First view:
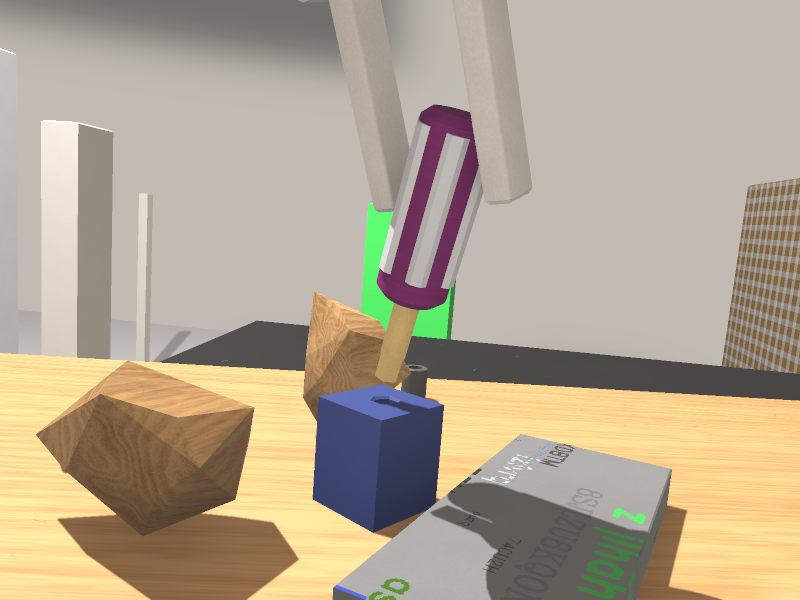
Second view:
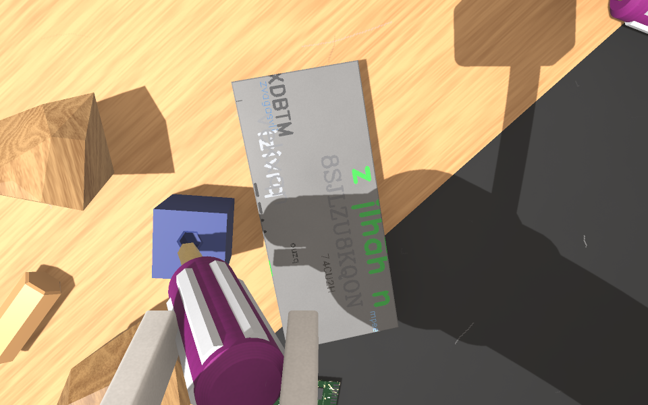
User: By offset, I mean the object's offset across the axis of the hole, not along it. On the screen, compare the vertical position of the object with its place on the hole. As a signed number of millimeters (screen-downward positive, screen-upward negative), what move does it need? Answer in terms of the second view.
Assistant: -2 mm
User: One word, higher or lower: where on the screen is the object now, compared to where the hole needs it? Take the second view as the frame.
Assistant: lower
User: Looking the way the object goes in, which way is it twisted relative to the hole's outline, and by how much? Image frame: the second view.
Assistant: Counterclockwise, 5°
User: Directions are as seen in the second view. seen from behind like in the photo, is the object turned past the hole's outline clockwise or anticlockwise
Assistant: anticlockwise
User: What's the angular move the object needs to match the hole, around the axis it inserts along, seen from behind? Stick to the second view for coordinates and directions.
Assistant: 5 degrees clockwise
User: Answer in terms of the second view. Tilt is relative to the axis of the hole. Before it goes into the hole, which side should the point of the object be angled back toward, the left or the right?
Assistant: It should be angled back toward the right.
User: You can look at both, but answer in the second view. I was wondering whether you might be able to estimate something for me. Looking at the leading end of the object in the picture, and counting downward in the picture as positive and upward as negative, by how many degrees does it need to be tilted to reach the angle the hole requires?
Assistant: +6°
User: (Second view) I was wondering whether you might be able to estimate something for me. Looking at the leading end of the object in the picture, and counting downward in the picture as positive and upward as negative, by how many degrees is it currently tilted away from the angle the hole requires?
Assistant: -6°
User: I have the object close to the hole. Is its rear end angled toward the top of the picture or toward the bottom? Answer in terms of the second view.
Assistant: Bottom
